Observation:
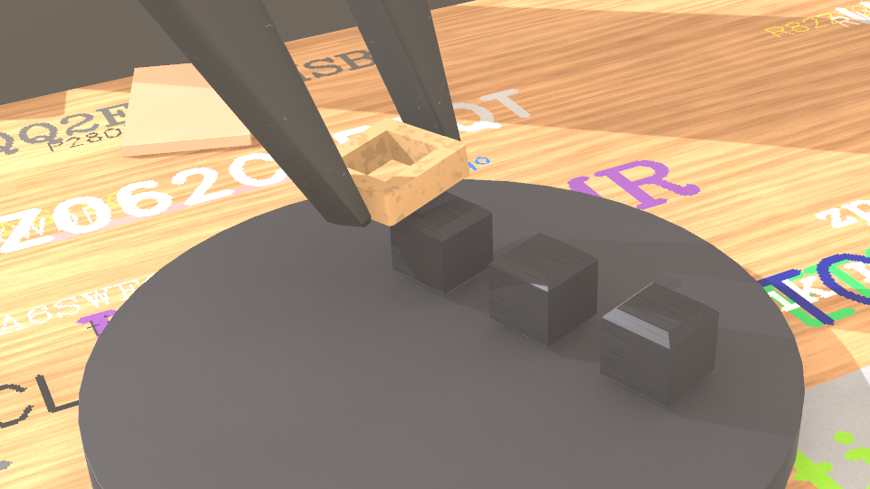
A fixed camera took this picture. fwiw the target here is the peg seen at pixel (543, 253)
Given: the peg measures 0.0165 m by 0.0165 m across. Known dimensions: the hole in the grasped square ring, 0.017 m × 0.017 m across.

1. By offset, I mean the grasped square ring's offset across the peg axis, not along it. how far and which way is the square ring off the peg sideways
32.8 mm left

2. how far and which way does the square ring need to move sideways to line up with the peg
32.8 mm right

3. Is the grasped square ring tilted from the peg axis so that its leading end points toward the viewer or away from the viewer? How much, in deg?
Away, 1°

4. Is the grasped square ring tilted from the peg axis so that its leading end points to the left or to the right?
Right

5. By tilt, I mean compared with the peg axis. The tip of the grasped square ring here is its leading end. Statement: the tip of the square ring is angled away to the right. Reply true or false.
true

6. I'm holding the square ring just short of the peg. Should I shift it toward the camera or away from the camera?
I should shift it toward the camera.

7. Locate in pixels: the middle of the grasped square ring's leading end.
[391, 185]

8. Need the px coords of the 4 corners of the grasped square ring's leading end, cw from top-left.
[311, 196], [392, 146], [472, 174], [391, 228]

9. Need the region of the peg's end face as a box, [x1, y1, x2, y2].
[501, 232, 585, 276]

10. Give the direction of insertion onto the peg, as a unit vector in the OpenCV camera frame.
[0.04, 0.85, 0.52]

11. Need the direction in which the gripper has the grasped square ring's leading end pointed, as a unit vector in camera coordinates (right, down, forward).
[0.15, 0.83, 0.54]

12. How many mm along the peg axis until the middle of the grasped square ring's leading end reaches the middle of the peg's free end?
2.0 mm

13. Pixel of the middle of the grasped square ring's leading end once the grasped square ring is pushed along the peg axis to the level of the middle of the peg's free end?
[392, 192]
